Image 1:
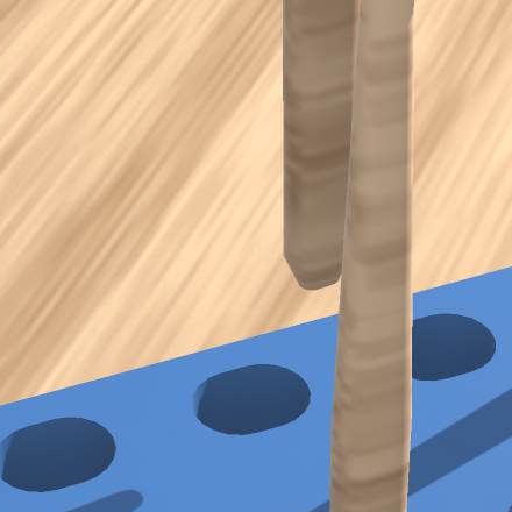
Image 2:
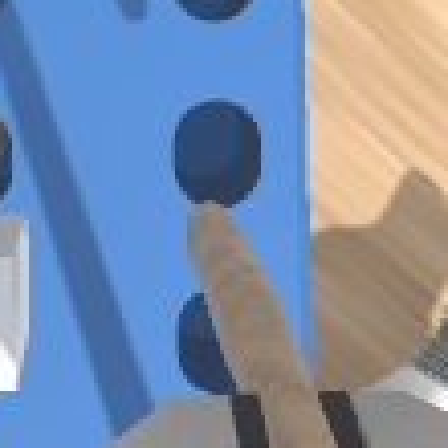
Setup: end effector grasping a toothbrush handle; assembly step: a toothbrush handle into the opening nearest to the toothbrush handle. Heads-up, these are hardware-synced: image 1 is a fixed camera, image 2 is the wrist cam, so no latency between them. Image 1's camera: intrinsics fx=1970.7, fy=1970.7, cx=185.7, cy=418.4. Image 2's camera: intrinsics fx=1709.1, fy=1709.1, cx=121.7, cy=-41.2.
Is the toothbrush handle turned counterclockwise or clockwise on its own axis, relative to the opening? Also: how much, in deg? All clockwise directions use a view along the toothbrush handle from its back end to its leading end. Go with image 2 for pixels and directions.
4° counterclockwise

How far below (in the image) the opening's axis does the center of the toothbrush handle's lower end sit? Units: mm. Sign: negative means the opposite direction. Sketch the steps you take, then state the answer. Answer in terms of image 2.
Leading end at [208, 231], opening at [217, 154]
Gap along the axis ≈ 17.3 mm
Pushed straight in, it lands at [199, 211]
Its miss has a component of 57.1 px down in the image
Scale that way ≈ 7.76 px/mm
Offset = 57.1 / 7.76 = 7.4 mm
Final answer: 7.4

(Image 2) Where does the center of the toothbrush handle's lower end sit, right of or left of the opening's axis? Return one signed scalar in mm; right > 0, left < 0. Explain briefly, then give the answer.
Leading end at [208, 231], opening at [217, 154]
Gap along the axis ≈ 17.3 mm
Pushed straight in, it lands at [199, 211]
Its miss has a component of 18.0 px left
Scale that way ≈ 7.74 px/mm
Offset = 18.0 / 7.74 = 2.3 mm
Final answer: -2.3

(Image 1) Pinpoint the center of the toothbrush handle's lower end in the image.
[318, 279]

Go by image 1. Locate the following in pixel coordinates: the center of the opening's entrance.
[251, 398]

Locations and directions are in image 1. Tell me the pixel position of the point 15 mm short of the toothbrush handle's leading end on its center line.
[319, 167]

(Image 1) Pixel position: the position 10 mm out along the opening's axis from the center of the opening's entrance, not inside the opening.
[249, 332]

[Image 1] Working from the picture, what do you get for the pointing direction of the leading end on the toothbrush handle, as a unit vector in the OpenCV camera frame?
[0.04, 0.74, 0.67]

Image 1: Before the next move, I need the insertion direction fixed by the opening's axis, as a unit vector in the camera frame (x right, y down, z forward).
[0.04, 0.74, 0.67]

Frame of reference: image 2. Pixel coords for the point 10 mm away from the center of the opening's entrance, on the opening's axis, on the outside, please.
[223, 162]

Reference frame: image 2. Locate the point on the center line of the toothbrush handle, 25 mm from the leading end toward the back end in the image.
[223, 266]

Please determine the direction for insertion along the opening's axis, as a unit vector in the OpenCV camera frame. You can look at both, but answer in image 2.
[-0.02, 0.01, 1.00]

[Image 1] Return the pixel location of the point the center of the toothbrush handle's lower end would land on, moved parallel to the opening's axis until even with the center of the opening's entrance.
[317, 395]
